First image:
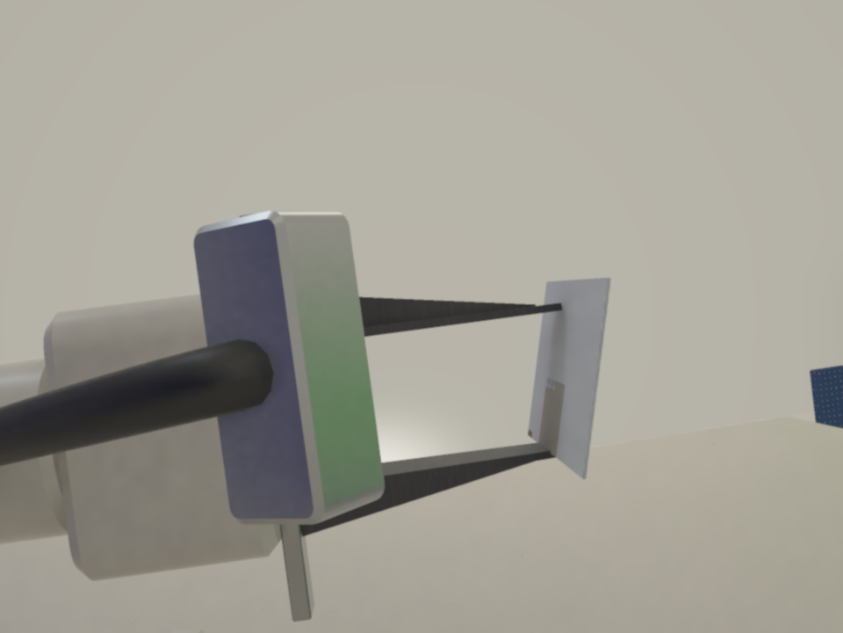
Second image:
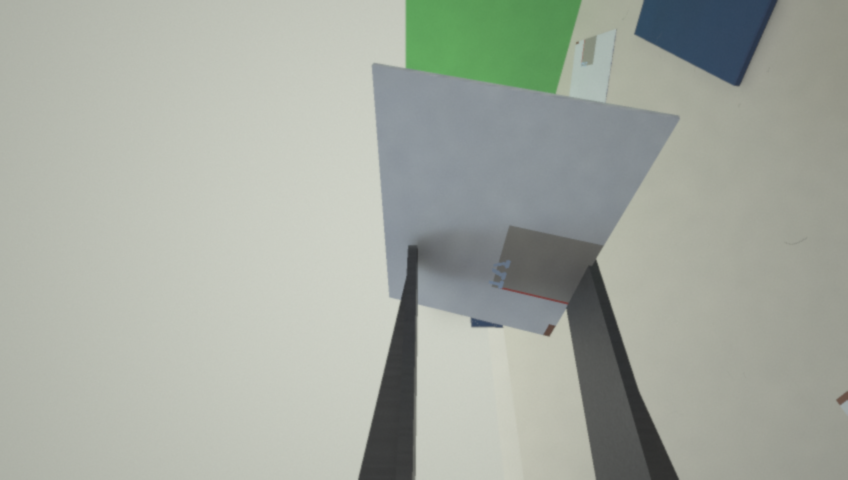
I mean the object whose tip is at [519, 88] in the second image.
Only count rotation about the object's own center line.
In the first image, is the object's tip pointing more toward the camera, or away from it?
toward
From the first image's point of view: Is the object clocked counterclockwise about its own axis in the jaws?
no
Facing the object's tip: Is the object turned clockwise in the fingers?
yes
